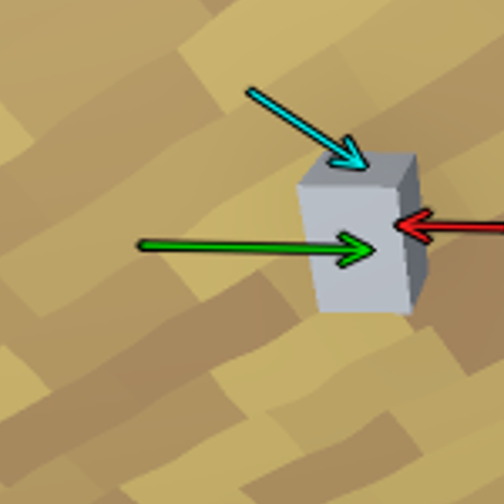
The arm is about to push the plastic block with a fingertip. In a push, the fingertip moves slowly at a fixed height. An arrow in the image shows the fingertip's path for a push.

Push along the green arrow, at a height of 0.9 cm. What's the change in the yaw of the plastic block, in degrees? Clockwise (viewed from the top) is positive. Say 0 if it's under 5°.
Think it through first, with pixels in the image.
The push goes from [142, 245] to [368, 250].
In the image, it goes mostly right.
The center of mass is at [367, 232]. Projected to the push's height, it's at [371, 225].
The push's line passes below the center of mass.
Pushing right, below the center of mass, turns it counterclockwise.
Answer: -33
